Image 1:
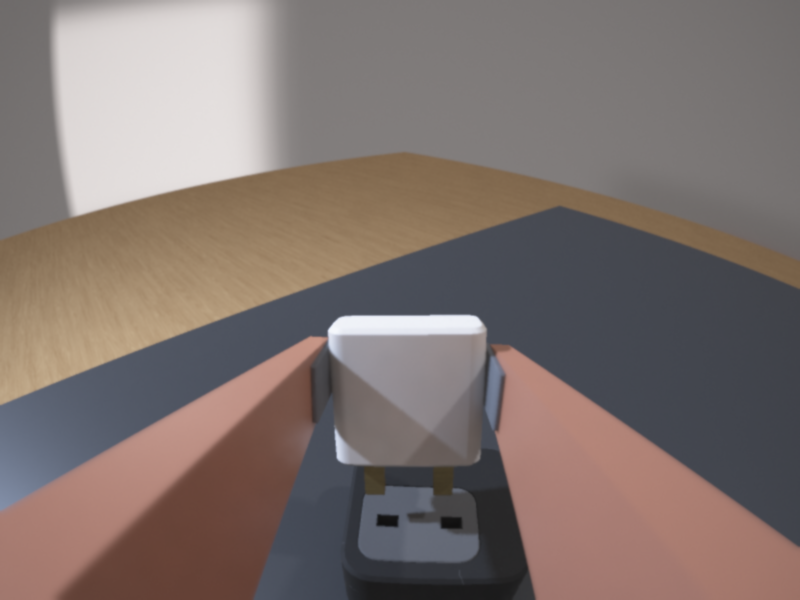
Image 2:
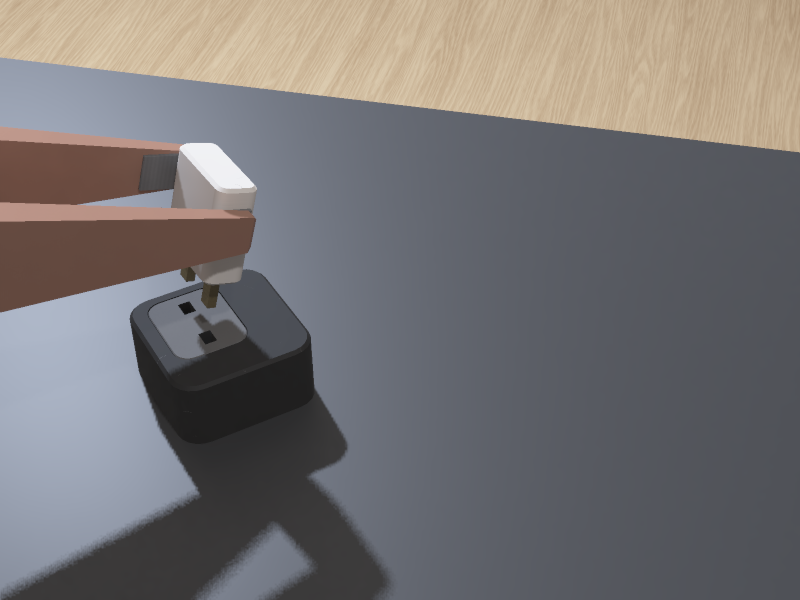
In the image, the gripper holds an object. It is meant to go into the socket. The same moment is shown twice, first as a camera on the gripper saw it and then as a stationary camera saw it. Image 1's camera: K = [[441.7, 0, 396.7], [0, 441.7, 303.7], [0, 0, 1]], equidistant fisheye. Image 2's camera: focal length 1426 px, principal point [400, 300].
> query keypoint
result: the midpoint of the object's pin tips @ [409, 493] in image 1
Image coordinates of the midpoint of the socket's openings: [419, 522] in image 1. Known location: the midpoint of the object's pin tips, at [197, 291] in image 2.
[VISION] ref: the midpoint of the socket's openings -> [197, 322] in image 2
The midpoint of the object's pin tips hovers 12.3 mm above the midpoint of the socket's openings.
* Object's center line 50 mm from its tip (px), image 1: [407, 349]
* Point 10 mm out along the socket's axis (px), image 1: [421, 505]
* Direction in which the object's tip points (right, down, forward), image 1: [0.02, 0.98, 0.19]
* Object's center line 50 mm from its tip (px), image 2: [215, 183]
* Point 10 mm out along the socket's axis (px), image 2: [194, 304]
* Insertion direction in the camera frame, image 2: [0.02, 0.77, 0.63]
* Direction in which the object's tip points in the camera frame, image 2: [-0.21, 0.86, 0.47]
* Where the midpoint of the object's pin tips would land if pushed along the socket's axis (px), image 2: [200, 314]
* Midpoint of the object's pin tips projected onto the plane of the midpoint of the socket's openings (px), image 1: [407, 513]
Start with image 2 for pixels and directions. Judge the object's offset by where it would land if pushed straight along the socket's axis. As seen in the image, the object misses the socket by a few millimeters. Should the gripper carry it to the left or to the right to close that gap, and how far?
To the left, 2 mm
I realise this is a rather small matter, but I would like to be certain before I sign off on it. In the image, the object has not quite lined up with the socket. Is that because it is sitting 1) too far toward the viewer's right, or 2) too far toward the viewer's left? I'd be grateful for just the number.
1
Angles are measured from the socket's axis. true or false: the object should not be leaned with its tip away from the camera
false
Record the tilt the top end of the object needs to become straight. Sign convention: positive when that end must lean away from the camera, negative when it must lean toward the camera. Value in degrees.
-8°
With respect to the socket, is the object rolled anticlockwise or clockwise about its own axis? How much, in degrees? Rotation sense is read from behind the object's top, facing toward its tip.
0°
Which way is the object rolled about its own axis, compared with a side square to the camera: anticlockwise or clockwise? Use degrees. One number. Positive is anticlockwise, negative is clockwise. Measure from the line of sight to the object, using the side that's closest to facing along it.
28
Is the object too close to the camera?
No.
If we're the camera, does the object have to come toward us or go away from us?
toward us
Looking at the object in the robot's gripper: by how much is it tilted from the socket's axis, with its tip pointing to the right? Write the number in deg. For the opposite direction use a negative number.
-15
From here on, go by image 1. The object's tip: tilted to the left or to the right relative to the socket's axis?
Right
